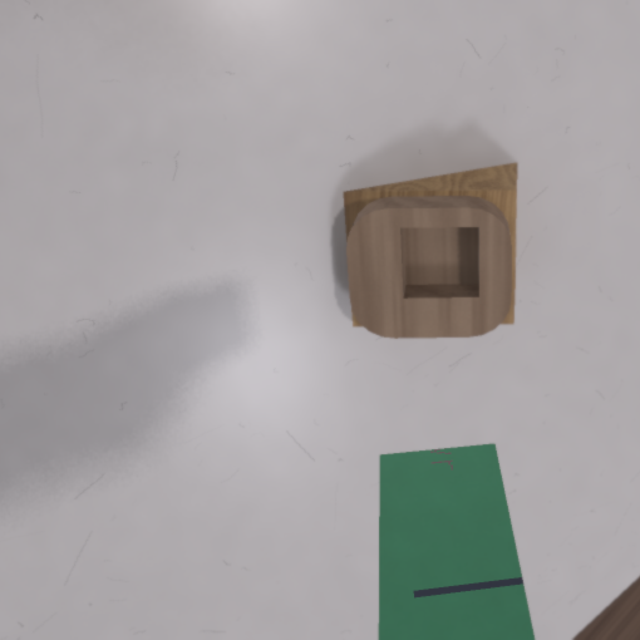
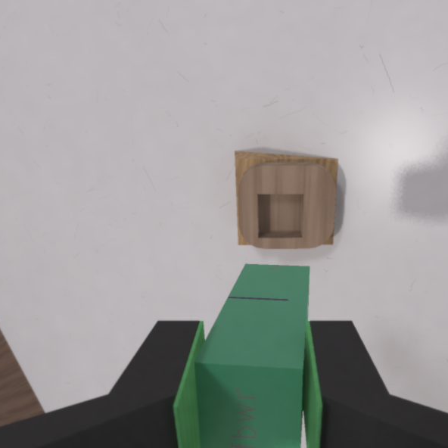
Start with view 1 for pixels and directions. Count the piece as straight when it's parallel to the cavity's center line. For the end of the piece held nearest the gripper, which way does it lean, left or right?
right

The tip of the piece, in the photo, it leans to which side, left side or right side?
left

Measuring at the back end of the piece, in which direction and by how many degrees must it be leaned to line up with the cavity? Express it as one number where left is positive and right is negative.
+7°

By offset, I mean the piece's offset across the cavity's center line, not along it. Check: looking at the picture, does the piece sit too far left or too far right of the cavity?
Too far right

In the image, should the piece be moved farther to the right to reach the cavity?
No

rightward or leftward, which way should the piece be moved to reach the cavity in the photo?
leftward

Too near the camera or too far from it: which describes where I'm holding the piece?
Too far from it.

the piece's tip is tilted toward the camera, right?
yes

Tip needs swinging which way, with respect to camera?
Away from the camera.

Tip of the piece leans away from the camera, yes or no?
No
